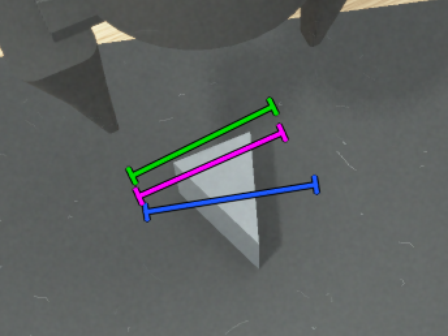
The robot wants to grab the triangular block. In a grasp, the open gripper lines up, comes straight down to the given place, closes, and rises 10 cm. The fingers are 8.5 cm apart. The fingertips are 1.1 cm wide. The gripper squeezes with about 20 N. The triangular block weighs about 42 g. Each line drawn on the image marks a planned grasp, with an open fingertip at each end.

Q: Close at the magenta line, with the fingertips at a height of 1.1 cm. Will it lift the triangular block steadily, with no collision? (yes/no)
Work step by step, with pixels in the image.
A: Open fingertips: (138, 196) and (282, 132)
Way in: clear.
The fingers overlap it by 2.6 cm from their tips.
Width at the pads: 4.2 cm
Once gripped, the pads press on it head-on.
Weight: about 42 g
Center of mass: (228, 193), 1.9 cm horizontally from the middle of where it's gripped
The pads can hold that.
Answer: yes
